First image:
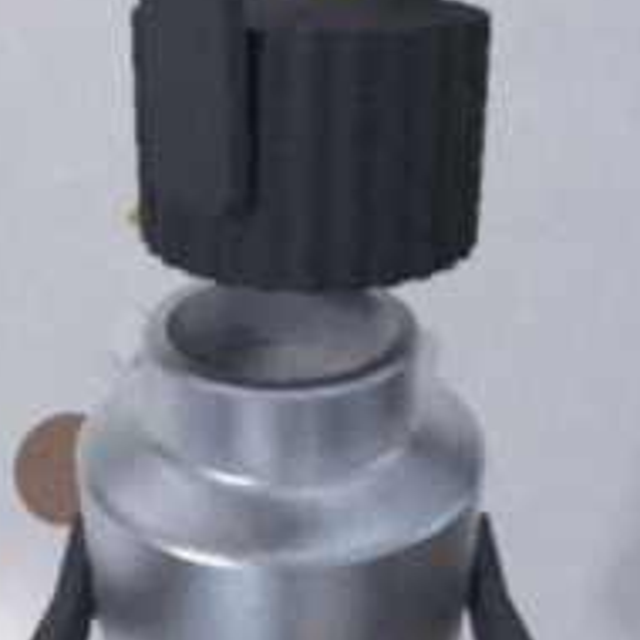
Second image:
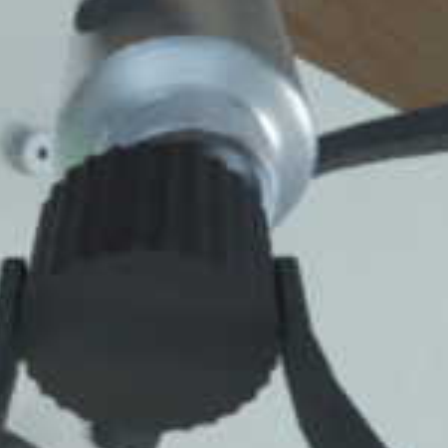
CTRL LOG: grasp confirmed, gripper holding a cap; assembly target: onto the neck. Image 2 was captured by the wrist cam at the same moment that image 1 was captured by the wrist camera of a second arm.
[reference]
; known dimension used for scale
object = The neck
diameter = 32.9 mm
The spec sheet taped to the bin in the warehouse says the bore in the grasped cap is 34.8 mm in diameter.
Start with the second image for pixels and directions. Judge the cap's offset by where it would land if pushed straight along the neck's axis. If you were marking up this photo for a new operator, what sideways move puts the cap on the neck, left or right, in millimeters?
Right, 6.1 mm

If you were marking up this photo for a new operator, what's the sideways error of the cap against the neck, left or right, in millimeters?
Left, 6.1 mm
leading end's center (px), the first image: [309, 228]
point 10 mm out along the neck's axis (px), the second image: [189, 239]
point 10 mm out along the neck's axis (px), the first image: [281, 242]
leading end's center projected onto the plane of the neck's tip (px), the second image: [153, 205]

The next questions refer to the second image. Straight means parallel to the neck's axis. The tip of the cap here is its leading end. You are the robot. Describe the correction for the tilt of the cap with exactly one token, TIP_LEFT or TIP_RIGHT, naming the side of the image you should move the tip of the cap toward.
TIP_LEFT

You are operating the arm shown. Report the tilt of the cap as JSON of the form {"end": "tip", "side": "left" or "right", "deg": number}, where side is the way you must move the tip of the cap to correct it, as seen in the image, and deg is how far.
{"end": "tip", "side": "left", "deg": 2}
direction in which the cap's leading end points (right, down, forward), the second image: [0.00, -0.57, 0.82]
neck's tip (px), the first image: [281, 321]
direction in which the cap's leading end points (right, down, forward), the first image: [0.00, 0.88, 0.48]
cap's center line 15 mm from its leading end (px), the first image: [310, 103]
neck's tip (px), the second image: [187, 205]
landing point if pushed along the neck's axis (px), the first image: [308, 302]
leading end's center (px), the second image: [153, 238]
